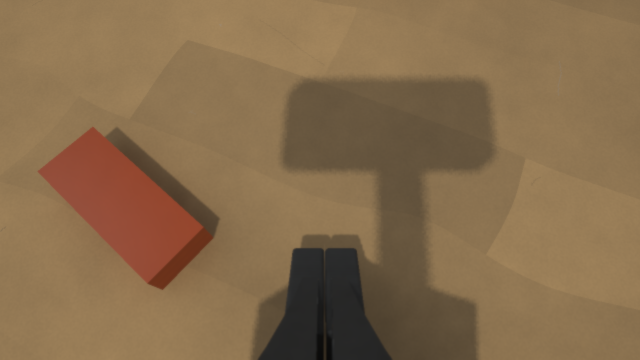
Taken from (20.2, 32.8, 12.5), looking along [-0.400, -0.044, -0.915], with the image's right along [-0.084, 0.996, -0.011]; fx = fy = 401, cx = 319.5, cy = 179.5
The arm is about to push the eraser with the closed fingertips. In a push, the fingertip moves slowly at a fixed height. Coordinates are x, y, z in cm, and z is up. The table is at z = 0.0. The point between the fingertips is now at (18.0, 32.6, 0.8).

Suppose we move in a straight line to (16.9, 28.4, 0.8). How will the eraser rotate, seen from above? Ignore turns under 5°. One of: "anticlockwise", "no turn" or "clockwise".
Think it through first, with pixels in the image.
The push goes from (324, 270) to (192, 225).
In the image, it goes mostly left.
The center of mass is at (126, 205).
The push's line passes through the center of mass.
Pushing left, through the center of mass, slides it with almost no turn.
Answer: no turn
